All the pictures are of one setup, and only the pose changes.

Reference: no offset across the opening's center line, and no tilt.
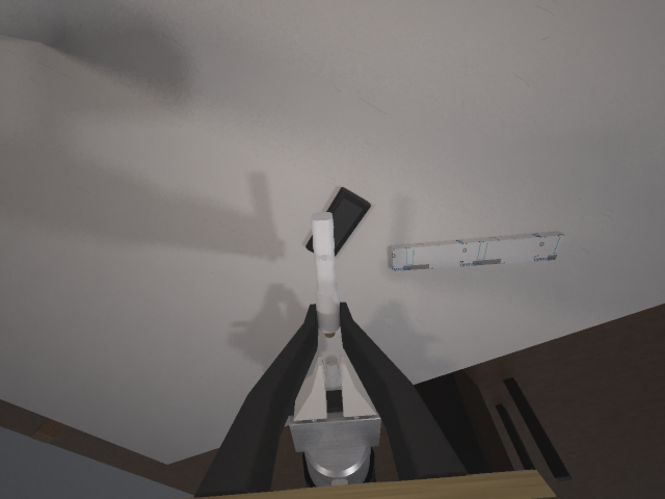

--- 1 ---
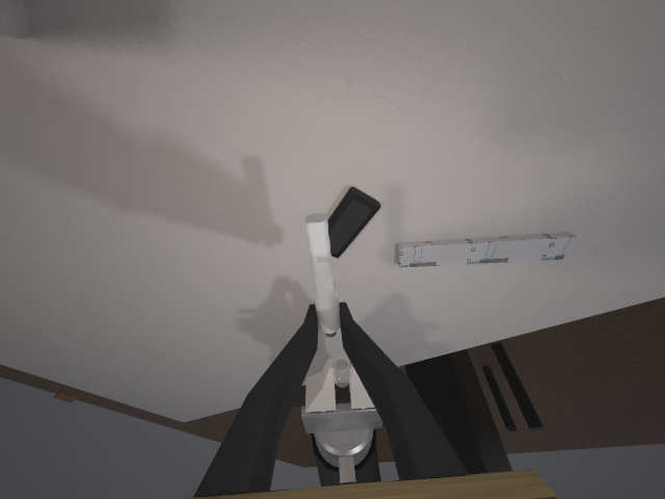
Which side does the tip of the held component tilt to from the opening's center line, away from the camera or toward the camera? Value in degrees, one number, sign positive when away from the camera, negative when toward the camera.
-6
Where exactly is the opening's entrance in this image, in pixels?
(341, 364)

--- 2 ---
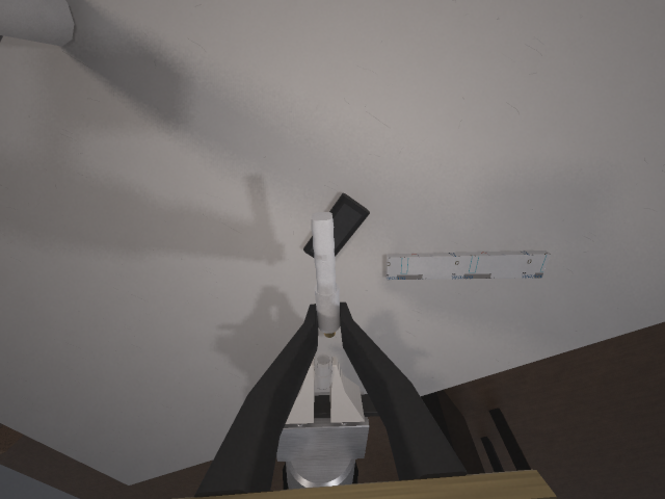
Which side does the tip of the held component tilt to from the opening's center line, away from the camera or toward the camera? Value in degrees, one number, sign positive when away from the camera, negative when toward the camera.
4
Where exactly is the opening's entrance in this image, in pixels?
(323, 359)

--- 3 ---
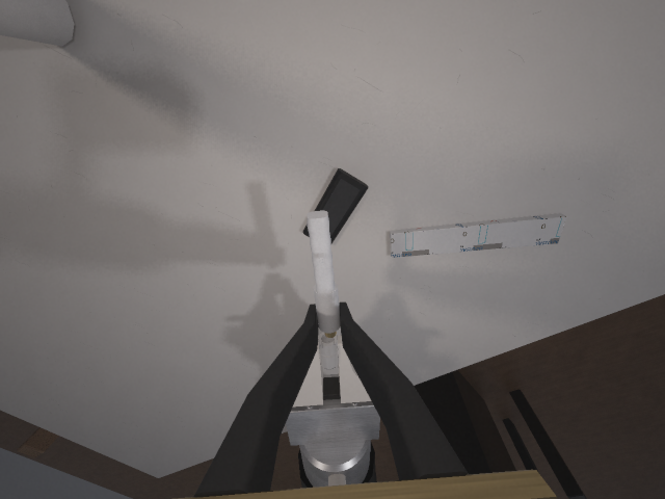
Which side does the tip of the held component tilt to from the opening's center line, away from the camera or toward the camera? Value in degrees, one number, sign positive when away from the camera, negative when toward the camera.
1
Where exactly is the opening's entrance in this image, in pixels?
(327, 338)

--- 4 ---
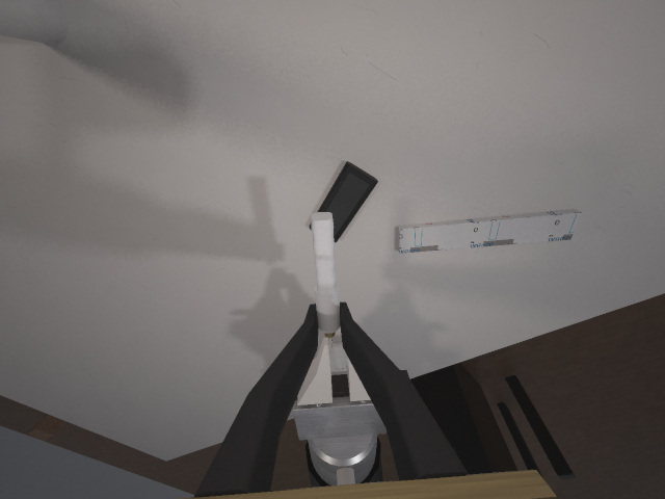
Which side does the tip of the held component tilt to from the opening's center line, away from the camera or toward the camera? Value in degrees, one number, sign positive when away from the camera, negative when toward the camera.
0
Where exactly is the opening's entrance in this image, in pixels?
(338, 339)

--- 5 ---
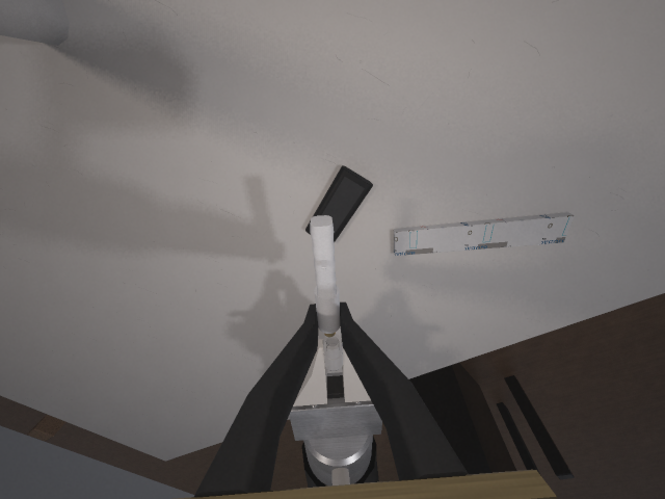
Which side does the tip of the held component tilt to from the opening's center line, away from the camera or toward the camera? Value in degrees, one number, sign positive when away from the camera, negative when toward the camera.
4
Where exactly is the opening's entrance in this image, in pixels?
(332, 341)

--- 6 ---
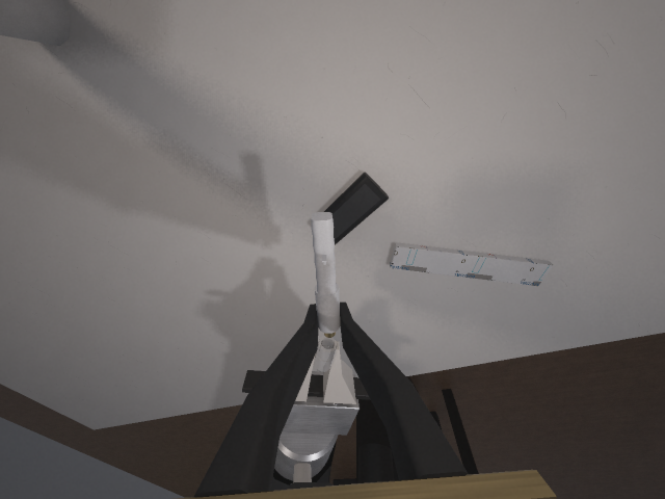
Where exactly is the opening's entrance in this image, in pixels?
(327, 343)

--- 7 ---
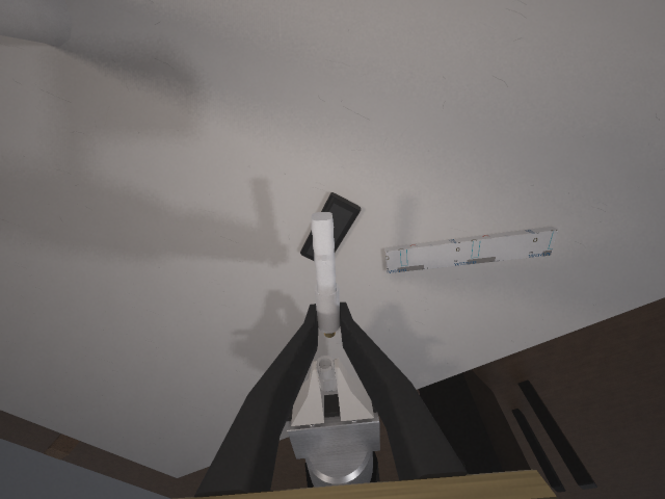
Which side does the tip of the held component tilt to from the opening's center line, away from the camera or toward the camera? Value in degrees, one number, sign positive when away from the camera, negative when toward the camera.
2
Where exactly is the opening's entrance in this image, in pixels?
(325, 363)
